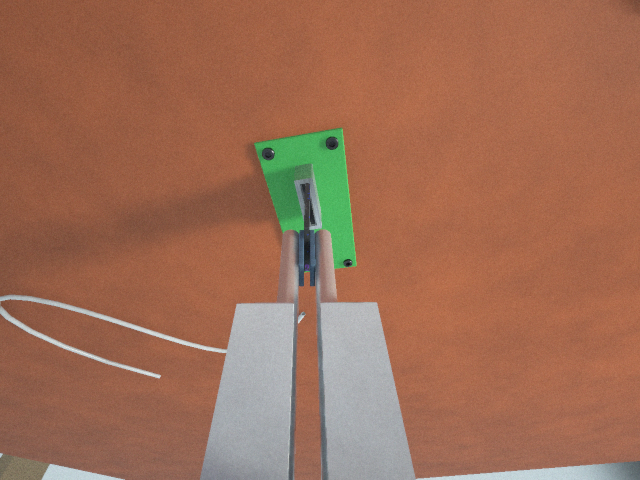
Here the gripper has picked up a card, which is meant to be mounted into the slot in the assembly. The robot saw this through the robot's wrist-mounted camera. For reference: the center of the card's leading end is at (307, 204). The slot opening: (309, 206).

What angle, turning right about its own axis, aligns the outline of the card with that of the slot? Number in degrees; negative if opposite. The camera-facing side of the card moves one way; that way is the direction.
-10
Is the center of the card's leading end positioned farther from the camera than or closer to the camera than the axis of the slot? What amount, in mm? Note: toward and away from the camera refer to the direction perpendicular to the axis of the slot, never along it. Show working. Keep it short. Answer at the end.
Leading end at (307, 204), slot at (309, 206)
Gap along the axis ≈ 0.3 mm
Pushed straight in, it lands at (307, 204)
Its miss has a component of 1.7 px closer to the camera
Scale that way ≈ 1.67 px/mm
Offset = 1.7 / 1.67 = 1.0 mm
Answer: 1.0 mm closer
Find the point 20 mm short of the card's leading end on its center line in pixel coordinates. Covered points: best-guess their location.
(307, 231)
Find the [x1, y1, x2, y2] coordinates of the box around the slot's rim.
[301, 184, 315, 225]
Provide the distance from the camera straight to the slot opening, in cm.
14.1 cm
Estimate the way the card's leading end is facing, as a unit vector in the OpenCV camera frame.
[0.00, -0.65, 0.76]
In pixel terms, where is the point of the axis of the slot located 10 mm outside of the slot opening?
(309, 218)
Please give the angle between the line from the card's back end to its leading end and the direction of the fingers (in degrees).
2
